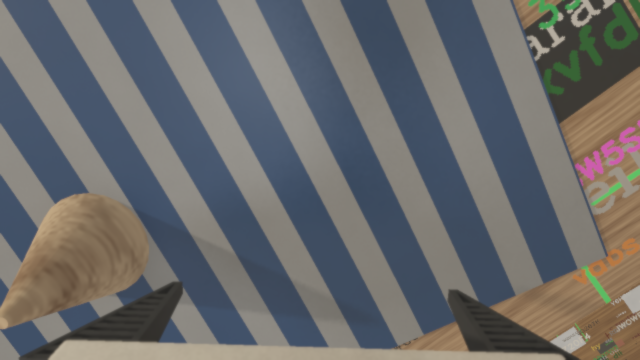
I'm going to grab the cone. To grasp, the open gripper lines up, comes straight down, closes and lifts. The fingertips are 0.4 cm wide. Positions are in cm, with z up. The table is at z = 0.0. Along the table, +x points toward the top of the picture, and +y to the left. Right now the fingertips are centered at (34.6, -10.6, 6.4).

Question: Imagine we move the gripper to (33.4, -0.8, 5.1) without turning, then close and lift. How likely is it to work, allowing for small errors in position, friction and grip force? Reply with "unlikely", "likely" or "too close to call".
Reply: likely

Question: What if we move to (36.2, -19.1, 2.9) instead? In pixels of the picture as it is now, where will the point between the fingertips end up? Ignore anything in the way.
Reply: (548, 207)

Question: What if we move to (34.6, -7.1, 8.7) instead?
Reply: (177, 334)

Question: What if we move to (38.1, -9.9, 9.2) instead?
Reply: (280, 215)

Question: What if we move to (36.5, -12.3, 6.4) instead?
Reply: (372, 233)

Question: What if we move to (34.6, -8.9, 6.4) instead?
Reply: (257, 291)

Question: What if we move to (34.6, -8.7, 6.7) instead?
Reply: (249, 296)

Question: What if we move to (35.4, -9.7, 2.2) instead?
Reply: (293, 219)
